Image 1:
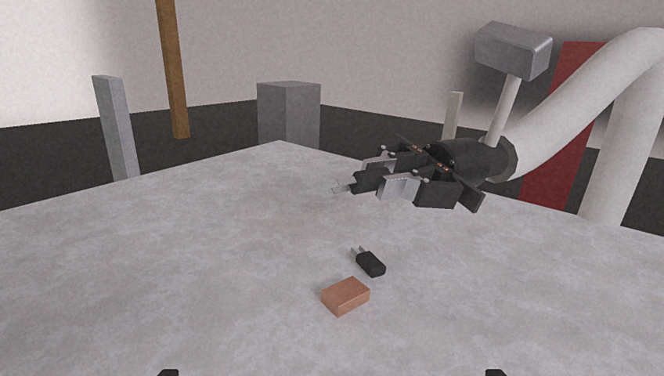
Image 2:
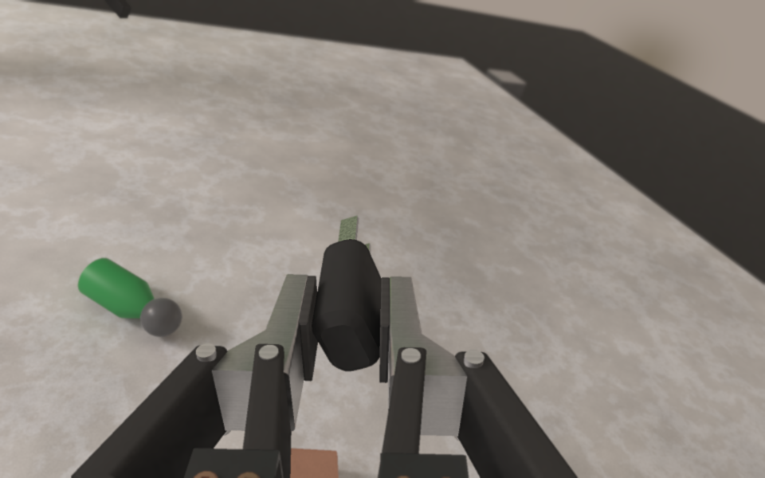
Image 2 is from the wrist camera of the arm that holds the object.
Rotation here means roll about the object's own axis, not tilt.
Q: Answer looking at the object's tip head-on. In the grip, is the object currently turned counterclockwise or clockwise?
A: Clockwise
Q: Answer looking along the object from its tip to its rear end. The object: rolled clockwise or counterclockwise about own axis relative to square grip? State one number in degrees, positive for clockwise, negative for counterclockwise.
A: +20
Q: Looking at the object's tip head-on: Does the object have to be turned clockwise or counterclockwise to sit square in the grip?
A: Counterclockwise
